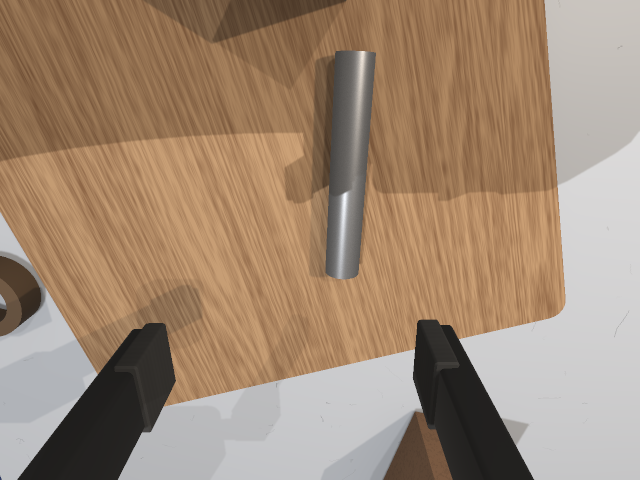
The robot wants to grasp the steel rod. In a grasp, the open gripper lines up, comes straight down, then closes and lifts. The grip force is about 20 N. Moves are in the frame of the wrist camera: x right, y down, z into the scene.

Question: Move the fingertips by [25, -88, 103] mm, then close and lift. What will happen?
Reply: It's held firmly, and lifts cleanly.

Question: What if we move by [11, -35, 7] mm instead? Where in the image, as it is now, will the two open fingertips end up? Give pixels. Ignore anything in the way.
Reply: [214, 239] and [443, 236]

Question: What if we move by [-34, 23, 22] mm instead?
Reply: [100, 398] and [306, 396]

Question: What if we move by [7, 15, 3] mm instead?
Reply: [197, 397] and [435, 395]

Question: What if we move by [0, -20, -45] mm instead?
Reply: [84, 312] and [470, 307]
